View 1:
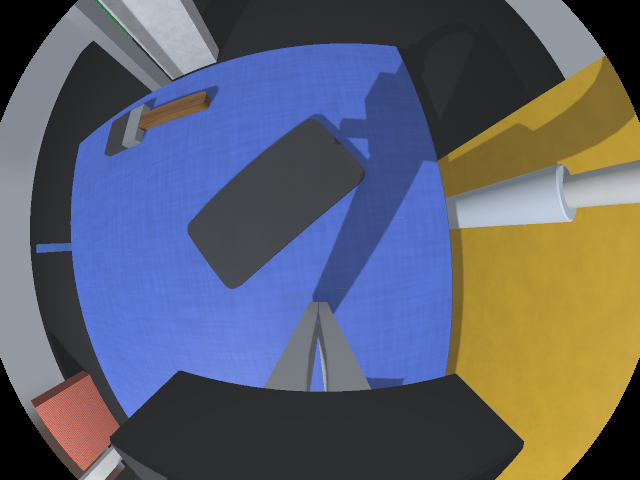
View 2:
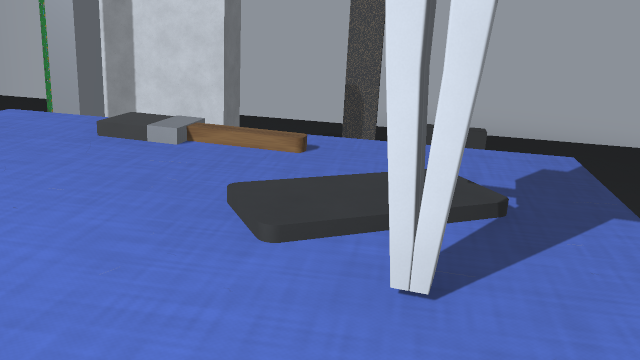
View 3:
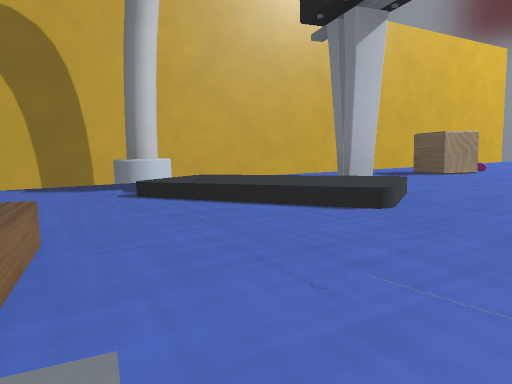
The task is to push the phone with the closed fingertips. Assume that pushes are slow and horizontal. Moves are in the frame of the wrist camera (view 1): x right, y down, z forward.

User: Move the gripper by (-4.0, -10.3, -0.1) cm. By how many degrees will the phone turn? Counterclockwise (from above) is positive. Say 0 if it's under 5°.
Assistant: 0
